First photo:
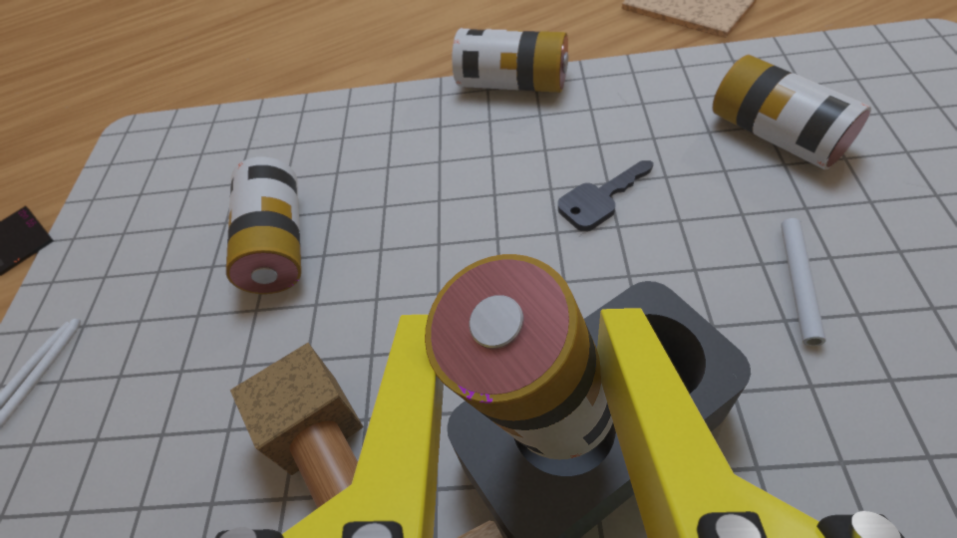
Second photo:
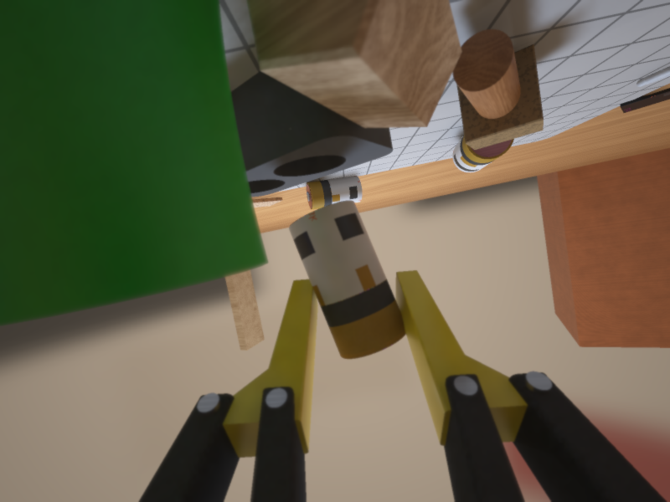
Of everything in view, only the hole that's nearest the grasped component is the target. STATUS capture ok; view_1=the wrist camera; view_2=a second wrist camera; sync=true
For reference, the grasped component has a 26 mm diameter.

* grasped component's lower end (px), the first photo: [560, 402]
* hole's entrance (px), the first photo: [563, 423]
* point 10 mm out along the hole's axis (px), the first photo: [563, 408]
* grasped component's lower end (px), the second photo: [321, 215]
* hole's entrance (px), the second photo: [310, 167]
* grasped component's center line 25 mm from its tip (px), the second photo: [347, 277]
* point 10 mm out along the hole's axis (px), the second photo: [315, 193]
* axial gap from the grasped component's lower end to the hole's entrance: 18.3 mm
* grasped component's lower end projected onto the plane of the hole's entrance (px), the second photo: [312, 165]
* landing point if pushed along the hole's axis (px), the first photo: [560, 429]
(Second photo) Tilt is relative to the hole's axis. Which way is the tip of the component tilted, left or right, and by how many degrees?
Left, 12 degrees
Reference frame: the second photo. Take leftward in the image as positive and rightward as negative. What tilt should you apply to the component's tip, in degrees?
-12°
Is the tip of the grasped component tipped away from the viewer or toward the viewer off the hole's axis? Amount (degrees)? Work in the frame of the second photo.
away, 7°
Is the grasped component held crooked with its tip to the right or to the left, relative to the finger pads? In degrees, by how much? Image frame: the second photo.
left, 18°
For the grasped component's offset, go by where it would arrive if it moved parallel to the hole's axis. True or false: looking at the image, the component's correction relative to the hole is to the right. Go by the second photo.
False
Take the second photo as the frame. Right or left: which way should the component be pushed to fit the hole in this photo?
It should be pushed to the left.
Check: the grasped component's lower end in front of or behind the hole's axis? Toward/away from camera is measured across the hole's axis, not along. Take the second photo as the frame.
in front
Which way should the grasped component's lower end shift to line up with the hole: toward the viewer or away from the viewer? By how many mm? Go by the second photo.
away, 1.7 mm
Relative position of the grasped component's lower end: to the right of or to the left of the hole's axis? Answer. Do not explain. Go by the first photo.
left
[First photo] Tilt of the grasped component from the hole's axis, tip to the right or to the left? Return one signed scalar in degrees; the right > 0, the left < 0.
12
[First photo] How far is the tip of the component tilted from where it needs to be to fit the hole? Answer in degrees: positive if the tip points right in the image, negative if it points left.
+12°
